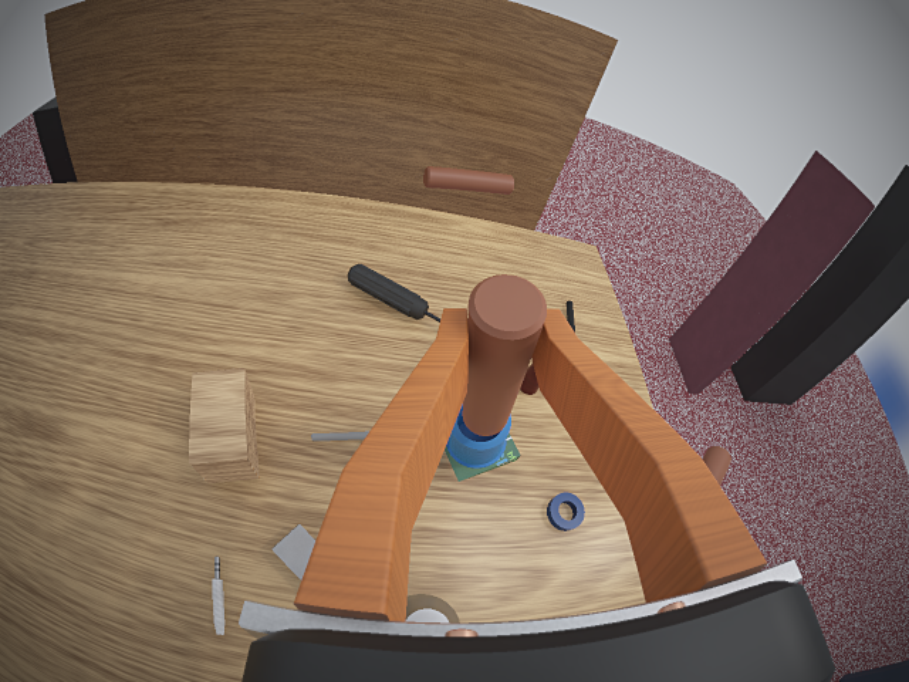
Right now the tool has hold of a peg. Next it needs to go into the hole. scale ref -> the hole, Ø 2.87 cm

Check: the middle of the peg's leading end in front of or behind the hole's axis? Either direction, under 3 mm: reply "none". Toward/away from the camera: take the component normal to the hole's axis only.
none
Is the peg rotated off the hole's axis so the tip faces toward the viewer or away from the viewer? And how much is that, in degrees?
away, 4°
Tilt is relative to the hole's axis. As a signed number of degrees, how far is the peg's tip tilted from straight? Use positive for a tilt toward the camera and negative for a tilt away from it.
-4°
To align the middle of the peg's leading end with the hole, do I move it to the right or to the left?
left
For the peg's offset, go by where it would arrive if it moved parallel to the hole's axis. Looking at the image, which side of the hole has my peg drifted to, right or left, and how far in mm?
Right, 2.2 mm
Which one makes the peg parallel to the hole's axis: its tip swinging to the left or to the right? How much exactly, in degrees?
left, 1°
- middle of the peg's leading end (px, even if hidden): (485, 415)
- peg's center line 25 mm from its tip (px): (488, 399)
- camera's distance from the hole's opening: 24.7 cm
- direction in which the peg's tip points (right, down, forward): [0.00, 0.49, 0.87]
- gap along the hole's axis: 11.5 mm
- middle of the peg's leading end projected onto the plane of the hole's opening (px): (483, 422)
